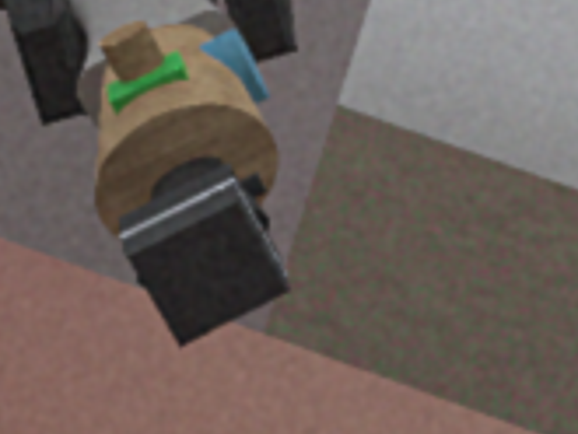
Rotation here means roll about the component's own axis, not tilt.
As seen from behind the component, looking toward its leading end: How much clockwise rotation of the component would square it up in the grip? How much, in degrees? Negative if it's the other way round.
-11.0

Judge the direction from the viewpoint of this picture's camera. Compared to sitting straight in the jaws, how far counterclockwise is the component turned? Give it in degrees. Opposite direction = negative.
11.0

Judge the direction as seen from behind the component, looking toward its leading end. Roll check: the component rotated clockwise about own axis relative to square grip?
Yes
